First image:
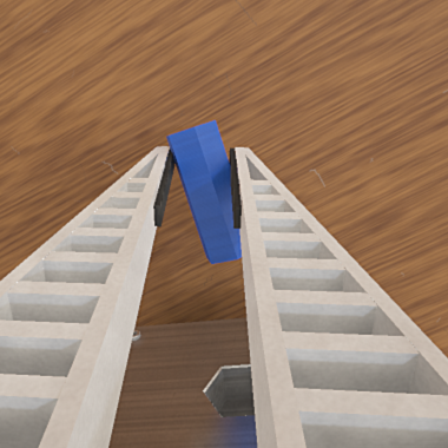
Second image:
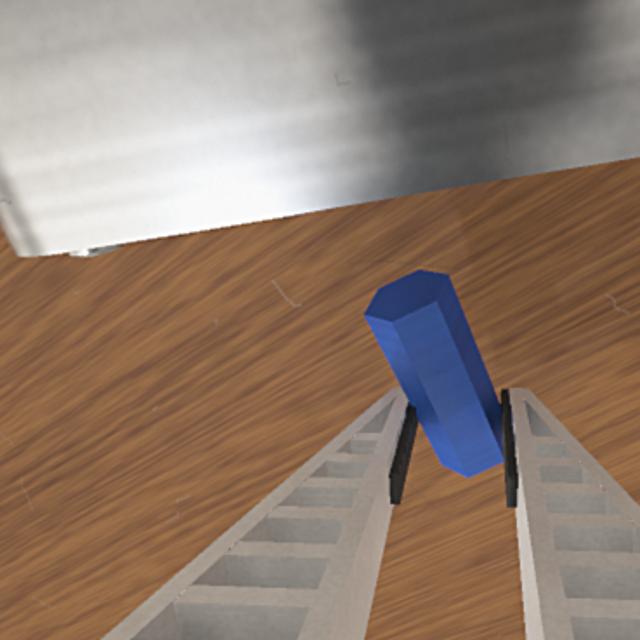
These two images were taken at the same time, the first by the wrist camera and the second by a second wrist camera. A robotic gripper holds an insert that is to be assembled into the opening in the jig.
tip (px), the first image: (230, 252)
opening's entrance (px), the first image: (239, 388)
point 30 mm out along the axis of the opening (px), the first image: (226, 296)
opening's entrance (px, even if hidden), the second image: (355, 133)
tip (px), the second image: (406, 294)
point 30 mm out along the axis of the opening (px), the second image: (401, 347)
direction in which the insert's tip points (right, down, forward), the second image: [-0.35, -0.72, -0.60]
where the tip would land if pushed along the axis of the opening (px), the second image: (369, 116)
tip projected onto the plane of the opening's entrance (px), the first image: (241, 332)
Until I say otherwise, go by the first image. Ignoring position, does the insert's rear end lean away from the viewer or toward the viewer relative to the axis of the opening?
away
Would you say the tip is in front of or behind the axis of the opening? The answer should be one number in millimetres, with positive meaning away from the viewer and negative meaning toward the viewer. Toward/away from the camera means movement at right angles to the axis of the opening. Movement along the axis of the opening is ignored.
+24
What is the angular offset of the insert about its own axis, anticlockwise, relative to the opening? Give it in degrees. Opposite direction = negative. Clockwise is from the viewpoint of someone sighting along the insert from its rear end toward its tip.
-15
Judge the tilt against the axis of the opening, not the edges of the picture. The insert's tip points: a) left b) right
b
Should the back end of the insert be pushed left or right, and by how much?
Right, 10°
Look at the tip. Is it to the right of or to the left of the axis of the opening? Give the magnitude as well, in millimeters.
3 mm right
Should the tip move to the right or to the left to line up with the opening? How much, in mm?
3 mm left
